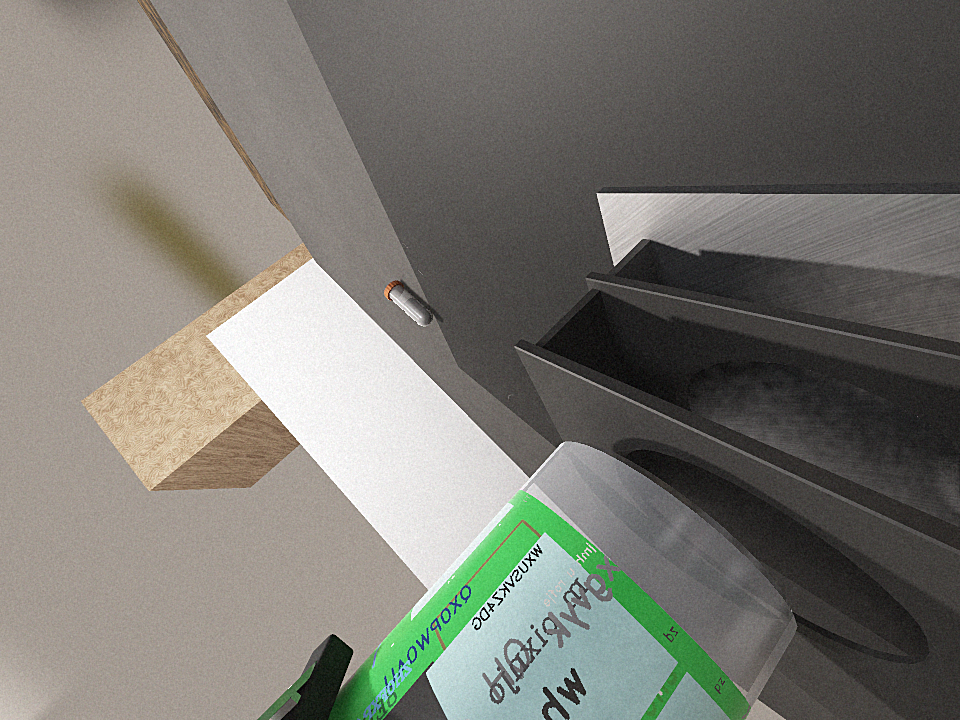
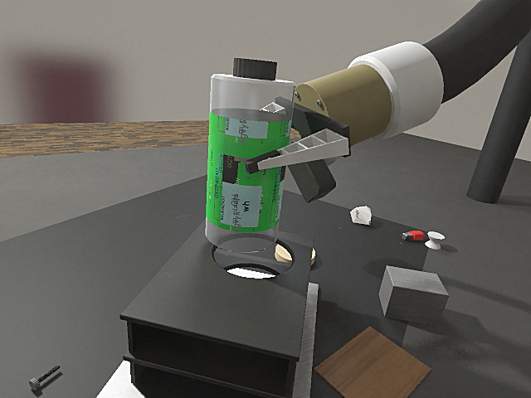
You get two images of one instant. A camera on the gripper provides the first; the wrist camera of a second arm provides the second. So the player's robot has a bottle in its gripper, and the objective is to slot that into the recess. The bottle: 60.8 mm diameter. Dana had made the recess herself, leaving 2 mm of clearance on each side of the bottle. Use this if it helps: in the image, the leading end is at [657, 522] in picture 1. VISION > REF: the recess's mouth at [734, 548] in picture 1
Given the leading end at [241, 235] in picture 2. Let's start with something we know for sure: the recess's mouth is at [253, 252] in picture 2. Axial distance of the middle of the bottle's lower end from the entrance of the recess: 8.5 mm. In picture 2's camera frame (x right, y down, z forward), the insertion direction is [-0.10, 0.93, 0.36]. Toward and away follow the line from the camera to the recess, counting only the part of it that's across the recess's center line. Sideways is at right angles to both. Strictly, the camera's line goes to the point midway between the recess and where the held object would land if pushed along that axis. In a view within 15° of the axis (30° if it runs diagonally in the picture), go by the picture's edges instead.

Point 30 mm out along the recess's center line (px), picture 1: [664, 651]
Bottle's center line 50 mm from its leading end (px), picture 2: [245, 179]
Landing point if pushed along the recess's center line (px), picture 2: [240, 243]
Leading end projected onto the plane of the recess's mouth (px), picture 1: [676, 497]
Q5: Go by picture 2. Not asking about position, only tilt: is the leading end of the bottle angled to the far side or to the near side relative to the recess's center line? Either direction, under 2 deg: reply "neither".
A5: neither
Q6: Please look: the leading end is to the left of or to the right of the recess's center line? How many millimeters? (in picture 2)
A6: Left, 11.5 mm
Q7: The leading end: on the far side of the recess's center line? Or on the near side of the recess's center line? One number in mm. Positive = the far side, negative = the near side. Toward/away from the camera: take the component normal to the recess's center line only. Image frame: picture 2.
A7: 12.9
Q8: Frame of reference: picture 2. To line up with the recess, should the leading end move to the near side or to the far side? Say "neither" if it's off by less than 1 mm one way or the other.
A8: Near side
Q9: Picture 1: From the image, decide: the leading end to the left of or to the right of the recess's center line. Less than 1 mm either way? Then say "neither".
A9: Left
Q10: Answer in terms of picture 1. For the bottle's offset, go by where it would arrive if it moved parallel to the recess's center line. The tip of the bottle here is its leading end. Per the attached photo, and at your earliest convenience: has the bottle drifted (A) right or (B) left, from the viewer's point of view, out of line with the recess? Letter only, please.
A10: B
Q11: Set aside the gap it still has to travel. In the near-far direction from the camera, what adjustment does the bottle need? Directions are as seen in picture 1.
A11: Move it farther from the camera.
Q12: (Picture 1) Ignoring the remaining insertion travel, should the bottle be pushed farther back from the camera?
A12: Yes.
